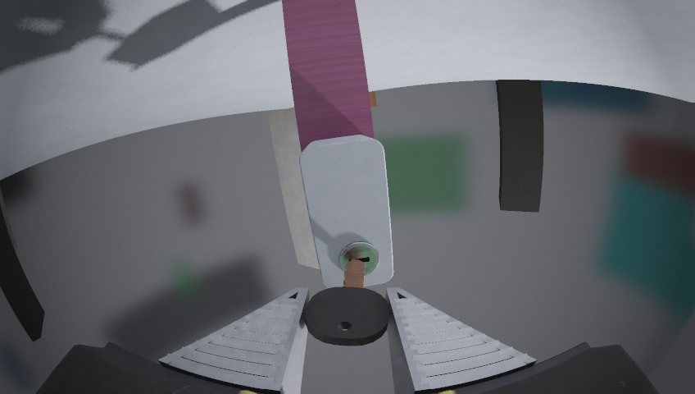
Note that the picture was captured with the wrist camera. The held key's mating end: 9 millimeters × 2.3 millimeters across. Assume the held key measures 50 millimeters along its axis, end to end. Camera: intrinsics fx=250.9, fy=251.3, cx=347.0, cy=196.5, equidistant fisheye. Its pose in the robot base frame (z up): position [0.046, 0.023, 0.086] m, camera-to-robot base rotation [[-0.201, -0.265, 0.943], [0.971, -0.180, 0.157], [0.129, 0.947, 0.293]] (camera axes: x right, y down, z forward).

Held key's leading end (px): (355,261)
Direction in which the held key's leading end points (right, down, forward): [0.10, -0.24, 0.97]
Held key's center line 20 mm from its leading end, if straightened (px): (360,288)
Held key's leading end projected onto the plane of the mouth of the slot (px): (355,261)

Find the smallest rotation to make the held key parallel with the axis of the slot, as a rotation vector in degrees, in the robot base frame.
[-1, 4, -10]

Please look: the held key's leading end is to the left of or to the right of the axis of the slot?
Left

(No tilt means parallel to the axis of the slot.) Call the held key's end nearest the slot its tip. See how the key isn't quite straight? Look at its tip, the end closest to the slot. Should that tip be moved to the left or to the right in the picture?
Left

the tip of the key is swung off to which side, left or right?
right

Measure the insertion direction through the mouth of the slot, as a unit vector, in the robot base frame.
[0.99, 0.13, 0.00]

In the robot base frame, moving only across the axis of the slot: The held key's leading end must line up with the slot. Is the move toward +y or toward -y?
+y

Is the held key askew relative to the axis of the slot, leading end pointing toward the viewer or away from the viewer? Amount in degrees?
5° away

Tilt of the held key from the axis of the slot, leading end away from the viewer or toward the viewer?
Away

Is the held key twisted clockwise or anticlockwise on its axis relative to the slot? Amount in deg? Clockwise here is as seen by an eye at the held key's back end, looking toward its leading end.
7° clockwise
